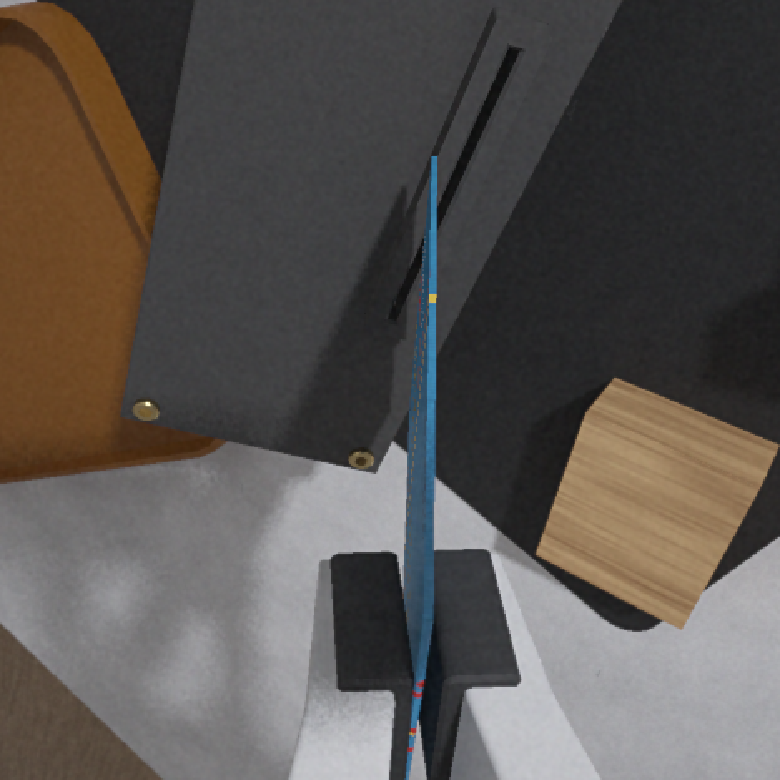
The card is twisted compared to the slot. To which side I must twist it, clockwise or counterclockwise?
Clockwise
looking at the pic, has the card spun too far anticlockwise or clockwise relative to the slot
anticlockwise
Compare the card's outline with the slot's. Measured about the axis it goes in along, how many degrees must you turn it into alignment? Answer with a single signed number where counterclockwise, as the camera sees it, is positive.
-17 degrees
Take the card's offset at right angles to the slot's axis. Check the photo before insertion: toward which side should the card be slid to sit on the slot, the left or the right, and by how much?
The right, 5.6 mm
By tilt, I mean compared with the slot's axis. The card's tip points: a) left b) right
b
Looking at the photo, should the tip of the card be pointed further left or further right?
It should be pointed further left.
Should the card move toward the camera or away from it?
toward
